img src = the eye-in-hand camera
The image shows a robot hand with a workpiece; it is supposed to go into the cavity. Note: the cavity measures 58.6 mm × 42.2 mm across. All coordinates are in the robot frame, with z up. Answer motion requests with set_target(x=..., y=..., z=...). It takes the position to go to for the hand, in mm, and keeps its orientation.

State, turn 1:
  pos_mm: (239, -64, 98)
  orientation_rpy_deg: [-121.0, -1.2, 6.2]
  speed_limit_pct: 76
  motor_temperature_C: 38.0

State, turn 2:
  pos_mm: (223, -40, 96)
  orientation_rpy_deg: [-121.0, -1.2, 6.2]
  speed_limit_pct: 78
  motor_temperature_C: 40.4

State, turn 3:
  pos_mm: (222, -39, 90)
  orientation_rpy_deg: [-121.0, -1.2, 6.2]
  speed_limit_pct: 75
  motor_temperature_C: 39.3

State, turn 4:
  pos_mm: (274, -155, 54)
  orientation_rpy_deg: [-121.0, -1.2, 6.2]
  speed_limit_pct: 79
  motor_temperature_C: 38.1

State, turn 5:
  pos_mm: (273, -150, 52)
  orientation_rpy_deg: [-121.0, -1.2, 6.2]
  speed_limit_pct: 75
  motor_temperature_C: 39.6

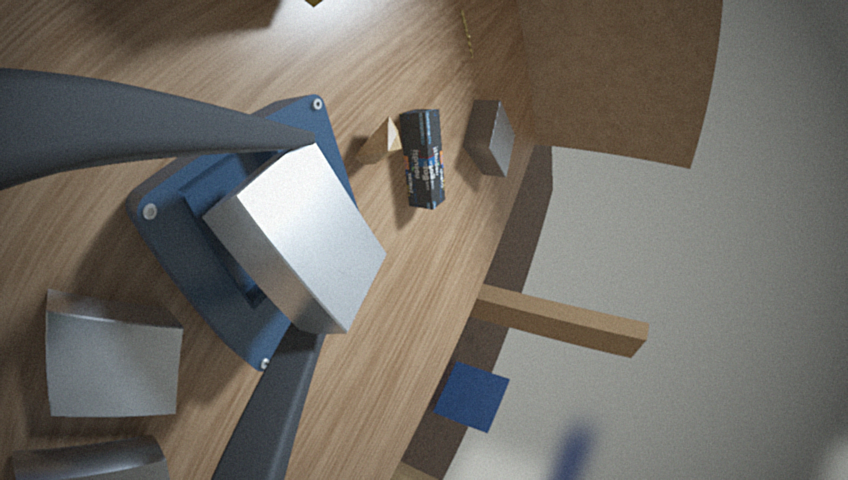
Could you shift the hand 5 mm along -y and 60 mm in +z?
set_target(x=273, y=-155, z=112)
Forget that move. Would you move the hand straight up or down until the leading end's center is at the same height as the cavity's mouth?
set_target(x=273, y=-150, z=35)
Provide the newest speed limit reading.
75%
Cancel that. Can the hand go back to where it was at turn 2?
set_target(x=223, y=-40, z=96)
